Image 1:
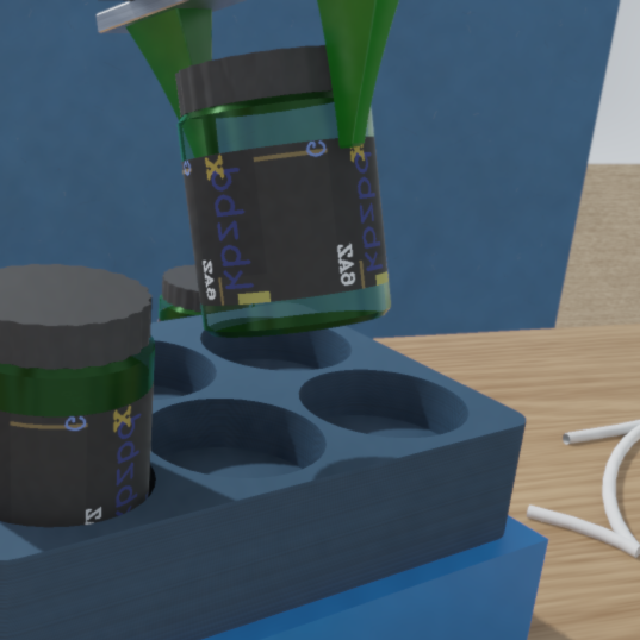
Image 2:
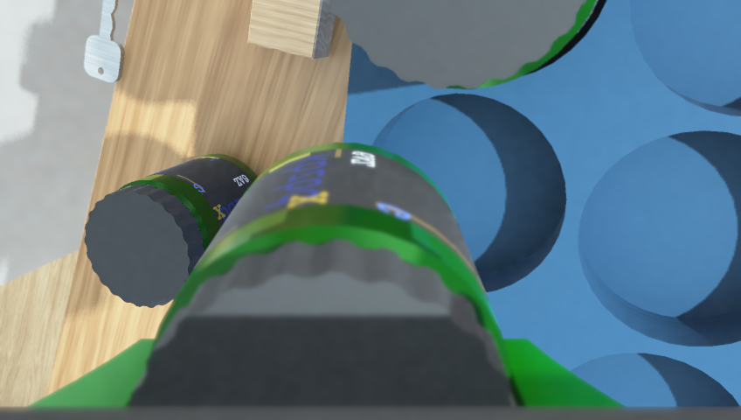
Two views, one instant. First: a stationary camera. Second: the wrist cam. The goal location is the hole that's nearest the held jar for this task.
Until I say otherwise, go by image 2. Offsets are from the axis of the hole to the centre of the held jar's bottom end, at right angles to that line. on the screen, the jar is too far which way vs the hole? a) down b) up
a
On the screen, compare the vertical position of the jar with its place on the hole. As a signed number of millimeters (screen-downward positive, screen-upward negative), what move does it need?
-4.5 mm
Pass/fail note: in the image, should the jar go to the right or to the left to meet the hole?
To the right
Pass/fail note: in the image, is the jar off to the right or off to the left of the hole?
Off to the left
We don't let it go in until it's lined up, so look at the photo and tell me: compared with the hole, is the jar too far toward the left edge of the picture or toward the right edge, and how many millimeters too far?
Toward the left edge, 19.6 mm
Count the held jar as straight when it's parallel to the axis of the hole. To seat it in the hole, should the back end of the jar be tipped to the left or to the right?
left
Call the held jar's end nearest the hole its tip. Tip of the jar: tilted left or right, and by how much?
Left by 17.9°
